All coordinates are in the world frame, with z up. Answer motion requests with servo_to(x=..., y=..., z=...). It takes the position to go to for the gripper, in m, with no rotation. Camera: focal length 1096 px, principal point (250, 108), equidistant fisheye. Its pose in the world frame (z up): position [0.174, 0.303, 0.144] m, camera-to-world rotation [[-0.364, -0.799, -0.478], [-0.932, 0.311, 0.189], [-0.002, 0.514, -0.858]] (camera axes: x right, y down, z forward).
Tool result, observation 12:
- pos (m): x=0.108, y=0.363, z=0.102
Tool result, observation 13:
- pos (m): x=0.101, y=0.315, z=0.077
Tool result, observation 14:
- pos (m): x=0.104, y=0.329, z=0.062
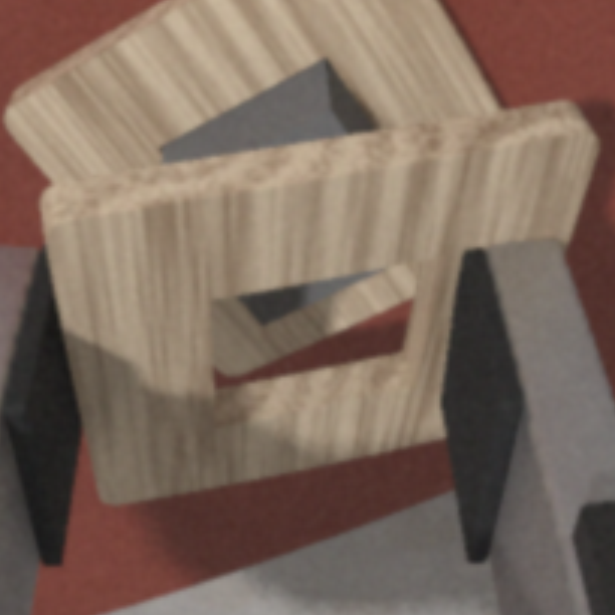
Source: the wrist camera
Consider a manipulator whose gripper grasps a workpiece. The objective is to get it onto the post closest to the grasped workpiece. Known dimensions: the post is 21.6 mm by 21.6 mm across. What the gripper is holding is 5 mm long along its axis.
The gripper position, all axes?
x=0.104, y=0.329, z=0.062
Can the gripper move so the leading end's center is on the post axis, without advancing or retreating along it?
servo_to(x=0.107, y=0.330, z=0.062)
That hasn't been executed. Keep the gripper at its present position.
servo_to(x=0.104, y=0.329, z=0.062)
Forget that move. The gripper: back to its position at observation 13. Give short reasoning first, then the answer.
Now at x=0.104, y=0.329, z=0.062
Move by x=-0.003, y=-0.014, z=0.015
x: 0.104 - 0.003 = 0.101
y: 0.329 - 0.014 = 0.315
z: 0.062 + 0.015 = 0.077
=> servo_to(x=0.101, y=0.315, z=0.077)
